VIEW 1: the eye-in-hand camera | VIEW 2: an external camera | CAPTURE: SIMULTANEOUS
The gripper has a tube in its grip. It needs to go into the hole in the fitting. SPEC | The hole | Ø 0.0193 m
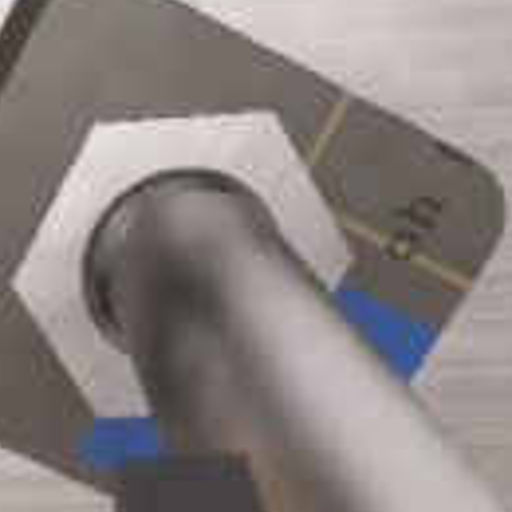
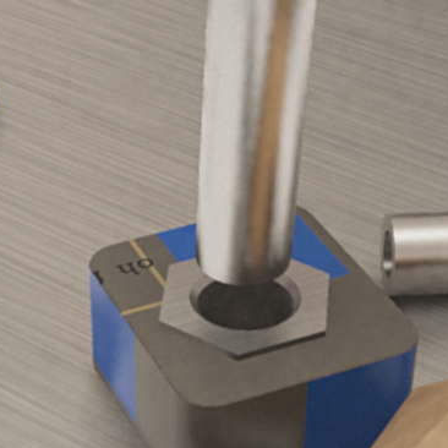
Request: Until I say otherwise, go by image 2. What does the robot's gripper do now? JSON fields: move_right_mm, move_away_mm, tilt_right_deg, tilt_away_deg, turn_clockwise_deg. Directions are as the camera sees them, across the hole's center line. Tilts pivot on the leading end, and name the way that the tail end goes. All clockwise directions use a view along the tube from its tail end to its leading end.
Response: {"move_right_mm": 0.7, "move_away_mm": 1.1, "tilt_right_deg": -2, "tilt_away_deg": 1, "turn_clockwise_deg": 0}

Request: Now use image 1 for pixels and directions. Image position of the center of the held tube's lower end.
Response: (198,280)

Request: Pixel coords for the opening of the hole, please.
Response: (182,270)

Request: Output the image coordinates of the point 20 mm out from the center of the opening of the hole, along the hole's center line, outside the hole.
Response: (215,316)

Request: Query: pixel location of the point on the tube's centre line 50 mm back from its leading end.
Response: (284,431)

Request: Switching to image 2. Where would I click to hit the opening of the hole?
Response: (245,296)

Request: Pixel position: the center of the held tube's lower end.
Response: (243,256)

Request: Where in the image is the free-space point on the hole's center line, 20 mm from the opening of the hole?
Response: (248,212)

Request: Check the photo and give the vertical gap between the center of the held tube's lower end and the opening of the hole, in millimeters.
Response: 10.5 mm

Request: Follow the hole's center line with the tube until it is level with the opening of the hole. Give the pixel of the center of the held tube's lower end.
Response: (241,300)

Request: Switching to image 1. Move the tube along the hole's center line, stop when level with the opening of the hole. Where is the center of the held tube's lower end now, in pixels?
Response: (182,258)
